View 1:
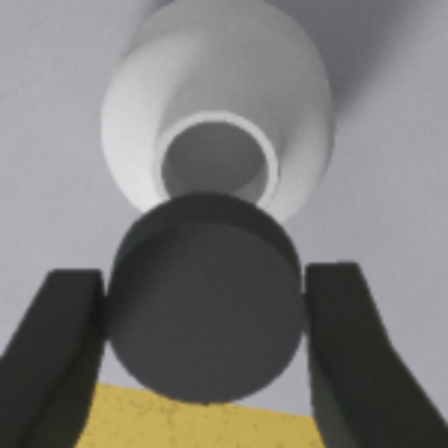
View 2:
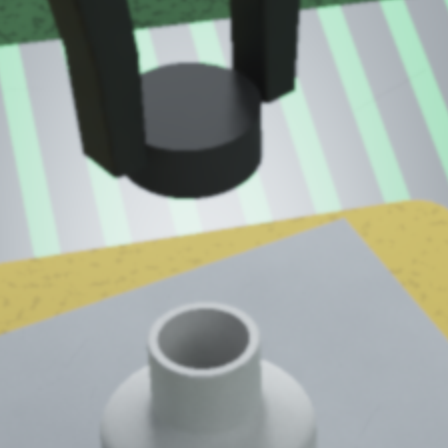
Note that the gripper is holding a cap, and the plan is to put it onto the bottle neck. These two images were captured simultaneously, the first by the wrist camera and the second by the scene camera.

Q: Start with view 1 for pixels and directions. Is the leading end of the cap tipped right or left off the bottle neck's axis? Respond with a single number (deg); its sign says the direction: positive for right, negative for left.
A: 0
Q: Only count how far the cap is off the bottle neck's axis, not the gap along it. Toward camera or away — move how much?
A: 1 mm toward the camera.
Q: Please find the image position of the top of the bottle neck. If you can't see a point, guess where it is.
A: (215, 172)
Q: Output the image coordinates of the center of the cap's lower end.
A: (207, 281)
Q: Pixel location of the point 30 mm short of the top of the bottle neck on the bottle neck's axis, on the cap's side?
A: (209, 239)
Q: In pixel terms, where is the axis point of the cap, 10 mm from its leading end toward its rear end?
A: (204, 312)
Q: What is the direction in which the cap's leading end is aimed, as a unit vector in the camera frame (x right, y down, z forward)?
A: [-0.01, -0.39, 0.92]
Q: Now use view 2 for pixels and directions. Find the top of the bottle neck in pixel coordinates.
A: (203, 338)
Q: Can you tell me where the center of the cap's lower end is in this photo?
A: (190, 155)
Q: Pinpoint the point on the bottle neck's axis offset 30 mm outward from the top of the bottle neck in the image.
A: (197, 215)
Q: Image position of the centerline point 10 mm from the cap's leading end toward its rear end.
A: (188, 110)
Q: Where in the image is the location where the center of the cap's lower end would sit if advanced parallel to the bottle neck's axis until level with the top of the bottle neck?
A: (200, 335)
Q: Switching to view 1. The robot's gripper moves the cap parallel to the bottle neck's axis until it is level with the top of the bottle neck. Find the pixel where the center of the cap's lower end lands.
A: (215, 177)
